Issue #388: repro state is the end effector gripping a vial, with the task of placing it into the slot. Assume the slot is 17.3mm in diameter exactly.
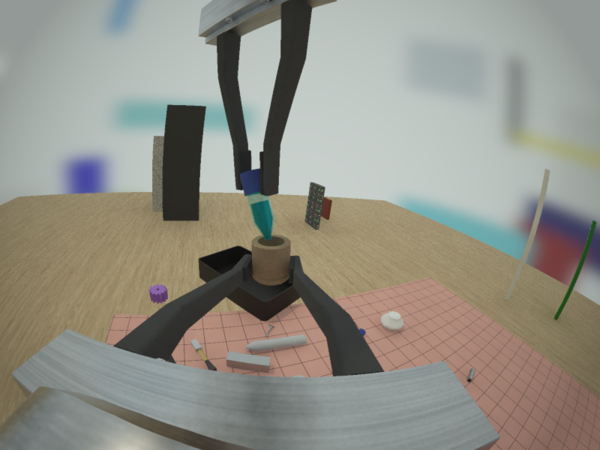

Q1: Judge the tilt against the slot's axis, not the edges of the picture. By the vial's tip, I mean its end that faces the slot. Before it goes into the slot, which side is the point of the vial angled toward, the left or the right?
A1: It's angled toward the right.
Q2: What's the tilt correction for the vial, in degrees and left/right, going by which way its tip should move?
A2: 15° left
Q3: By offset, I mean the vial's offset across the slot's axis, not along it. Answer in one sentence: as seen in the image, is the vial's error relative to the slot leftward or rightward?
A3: Its error is leftward.
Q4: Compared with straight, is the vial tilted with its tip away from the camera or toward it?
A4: It's tilted with its tip toward the camera.
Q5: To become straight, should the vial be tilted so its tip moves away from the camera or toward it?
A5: It should be tilted so its tip moves away from the camera.
